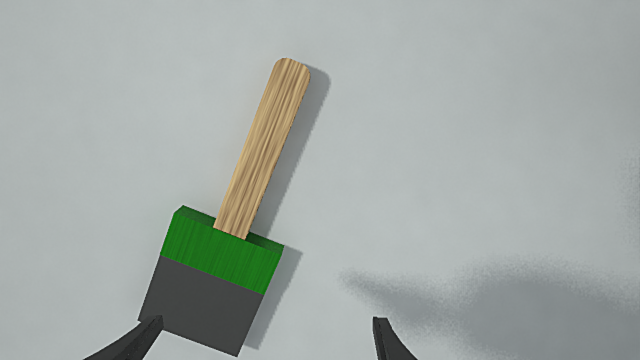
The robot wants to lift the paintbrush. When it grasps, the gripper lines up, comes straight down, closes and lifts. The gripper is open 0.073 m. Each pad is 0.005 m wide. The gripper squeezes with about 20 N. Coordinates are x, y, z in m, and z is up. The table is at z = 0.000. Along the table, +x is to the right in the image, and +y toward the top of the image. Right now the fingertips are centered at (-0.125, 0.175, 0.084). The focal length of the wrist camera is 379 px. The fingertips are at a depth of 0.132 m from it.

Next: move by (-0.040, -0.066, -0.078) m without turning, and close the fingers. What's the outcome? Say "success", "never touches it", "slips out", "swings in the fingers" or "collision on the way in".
slips out

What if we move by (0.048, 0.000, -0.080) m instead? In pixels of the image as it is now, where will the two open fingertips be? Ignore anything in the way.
(309, 234) and (442, 234)

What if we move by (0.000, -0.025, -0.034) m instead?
(200, 322) and (361, 324)

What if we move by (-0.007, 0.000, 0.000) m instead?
(143, 320) and (352, 322)

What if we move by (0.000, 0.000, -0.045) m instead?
(204, 262) and (361, 263)

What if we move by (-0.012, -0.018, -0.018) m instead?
(158, 332) and (336, 334)

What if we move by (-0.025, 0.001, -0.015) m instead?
(116, 294) and (303, 295)

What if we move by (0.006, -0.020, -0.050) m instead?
(221, 294) and (370, 295)
